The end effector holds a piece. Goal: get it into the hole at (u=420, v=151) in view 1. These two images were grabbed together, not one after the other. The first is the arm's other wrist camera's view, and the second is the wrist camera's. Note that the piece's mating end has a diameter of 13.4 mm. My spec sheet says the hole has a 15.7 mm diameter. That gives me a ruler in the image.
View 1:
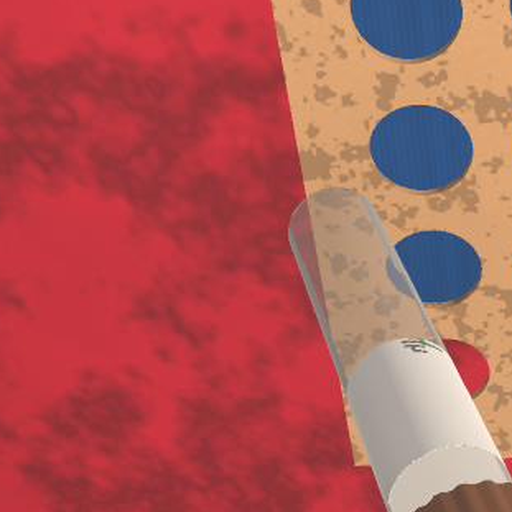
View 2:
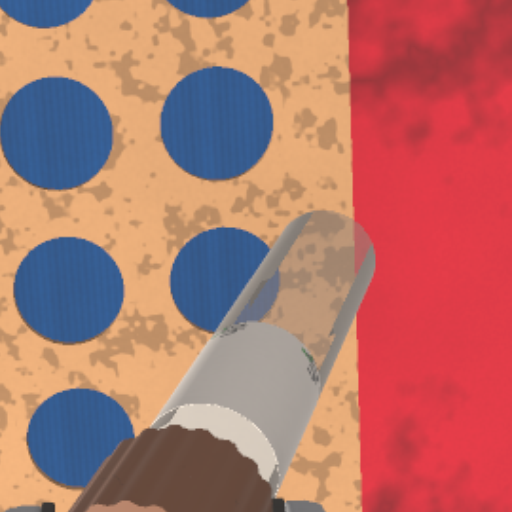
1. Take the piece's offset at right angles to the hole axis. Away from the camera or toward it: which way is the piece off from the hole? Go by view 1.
away
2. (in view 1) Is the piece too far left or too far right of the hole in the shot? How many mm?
Left, 11.9 mm
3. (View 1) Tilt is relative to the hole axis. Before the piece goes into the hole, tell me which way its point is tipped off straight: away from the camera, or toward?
Away
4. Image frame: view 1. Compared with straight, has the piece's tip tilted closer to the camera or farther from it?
Farther from the camera.
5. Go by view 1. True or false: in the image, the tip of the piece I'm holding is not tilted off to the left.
False
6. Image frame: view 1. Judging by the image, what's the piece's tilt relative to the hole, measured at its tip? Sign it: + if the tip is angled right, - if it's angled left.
-15.0°
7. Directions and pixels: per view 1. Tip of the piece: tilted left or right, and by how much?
Left by 15.0°
